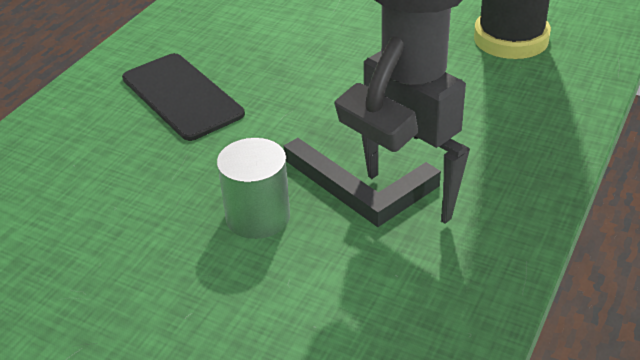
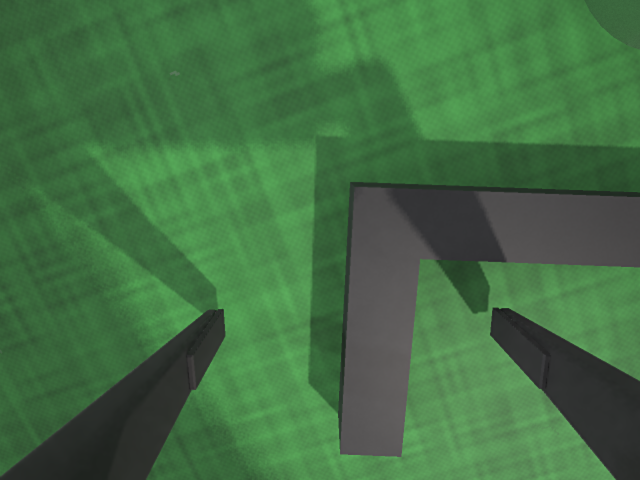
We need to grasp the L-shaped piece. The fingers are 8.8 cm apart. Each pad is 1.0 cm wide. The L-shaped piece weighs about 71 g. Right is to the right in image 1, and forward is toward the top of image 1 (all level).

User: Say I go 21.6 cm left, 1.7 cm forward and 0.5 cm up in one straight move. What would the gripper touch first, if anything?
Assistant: The L-shaped piece
